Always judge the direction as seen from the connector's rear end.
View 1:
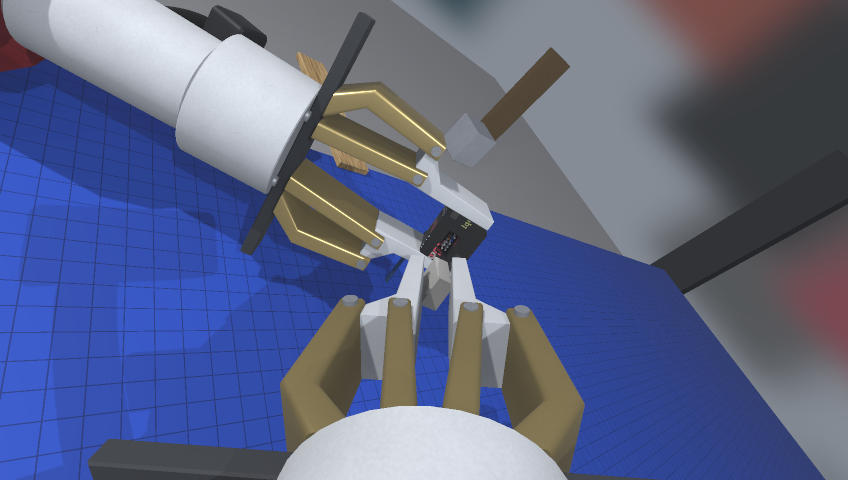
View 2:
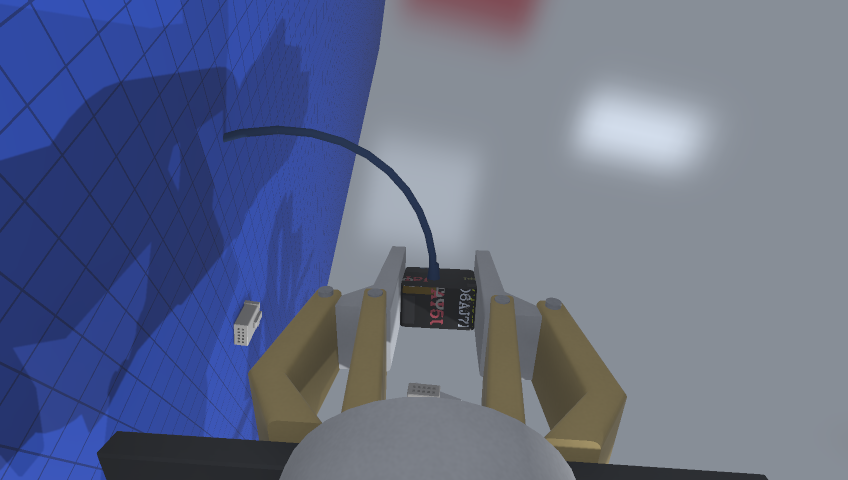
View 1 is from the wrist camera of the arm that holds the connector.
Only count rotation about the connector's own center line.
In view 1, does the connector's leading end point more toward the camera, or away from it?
away

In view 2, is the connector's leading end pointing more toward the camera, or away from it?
toward

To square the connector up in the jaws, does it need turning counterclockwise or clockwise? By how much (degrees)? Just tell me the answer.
counterclockwise, 29 degrees
